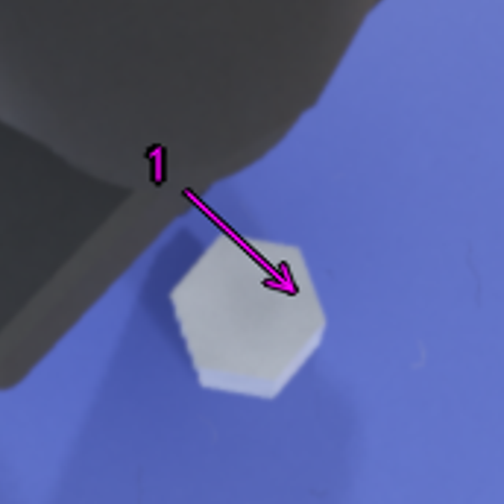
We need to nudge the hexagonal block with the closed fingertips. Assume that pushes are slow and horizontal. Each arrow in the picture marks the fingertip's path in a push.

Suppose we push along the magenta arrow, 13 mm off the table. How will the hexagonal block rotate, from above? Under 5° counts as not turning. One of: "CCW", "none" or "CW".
CW
